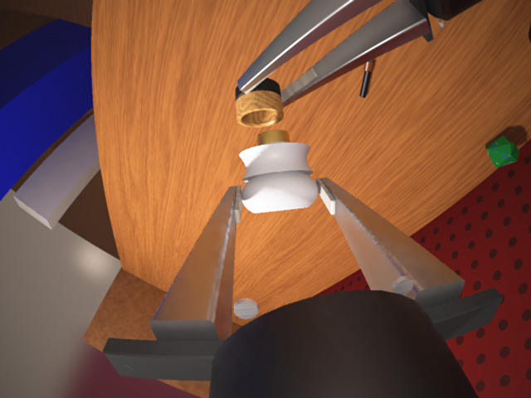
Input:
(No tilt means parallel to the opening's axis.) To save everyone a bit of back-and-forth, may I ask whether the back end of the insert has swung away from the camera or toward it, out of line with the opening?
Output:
Away

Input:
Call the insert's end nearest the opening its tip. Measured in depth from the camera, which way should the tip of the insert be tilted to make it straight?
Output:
Away from the camera

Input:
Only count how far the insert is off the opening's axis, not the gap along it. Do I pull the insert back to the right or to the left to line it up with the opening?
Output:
left

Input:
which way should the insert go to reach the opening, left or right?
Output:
left

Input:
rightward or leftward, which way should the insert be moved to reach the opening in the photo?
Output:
leftward
